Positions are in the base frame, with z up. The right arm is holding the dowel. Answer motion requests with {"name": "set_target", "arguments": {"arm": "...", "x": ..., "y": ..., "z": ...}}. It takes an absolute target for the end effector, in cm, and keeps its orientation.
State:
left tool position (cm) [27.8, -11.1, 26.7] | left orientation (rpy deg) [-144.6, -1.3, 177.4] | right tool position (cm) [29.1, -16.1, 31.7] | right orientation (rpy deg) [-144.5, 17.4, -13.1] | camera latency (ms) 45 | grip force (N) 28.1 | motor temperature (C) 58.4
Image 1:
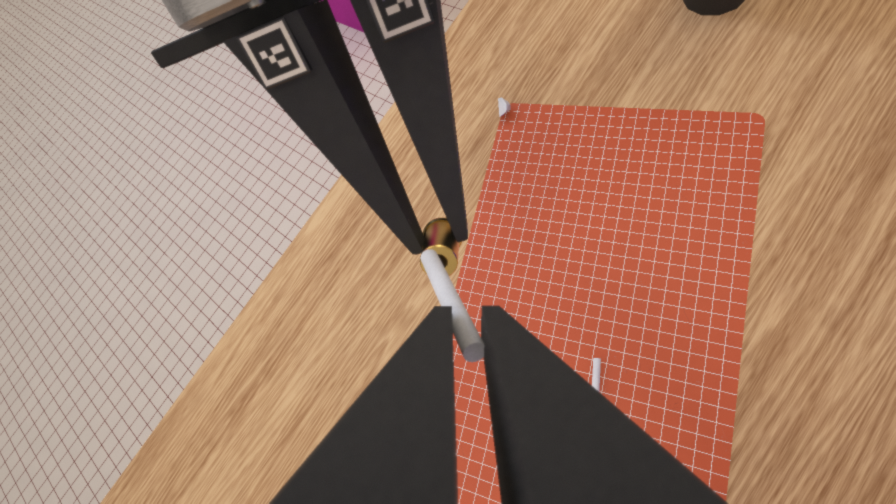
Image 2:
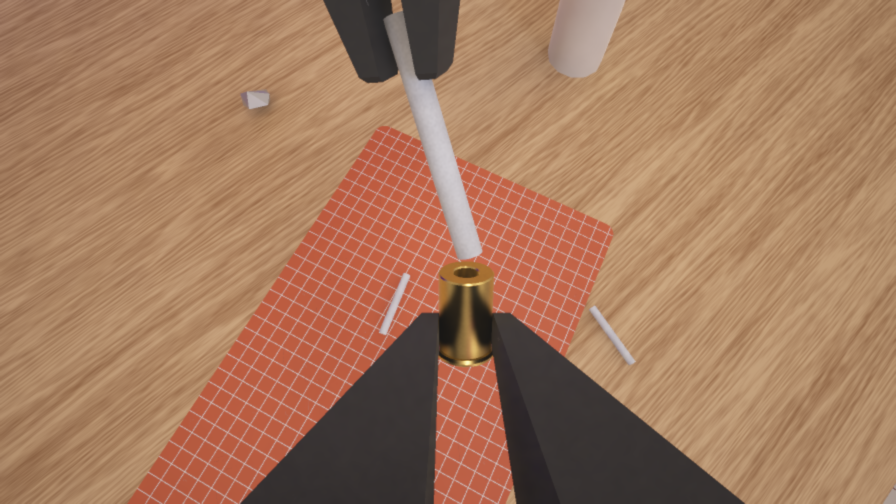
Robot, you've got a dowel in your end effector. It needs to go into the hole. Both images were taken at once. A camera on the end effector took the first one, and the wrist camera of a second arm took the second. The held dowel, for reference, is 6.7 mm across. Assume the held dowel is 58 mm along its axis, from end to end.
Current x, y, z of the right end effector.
[29.1, -16.1, 31.7]
